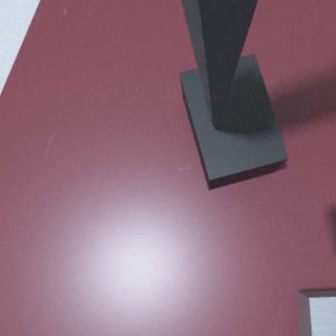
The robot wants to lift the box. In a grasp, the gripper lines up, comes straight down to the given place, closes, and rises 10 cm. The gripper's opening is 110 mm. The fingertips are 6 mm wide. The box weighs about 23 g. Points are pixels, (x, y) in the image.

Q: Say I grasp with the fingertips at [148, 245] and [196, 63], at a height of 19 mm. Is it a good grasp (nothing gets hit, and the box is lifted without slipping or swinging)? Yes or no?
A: No
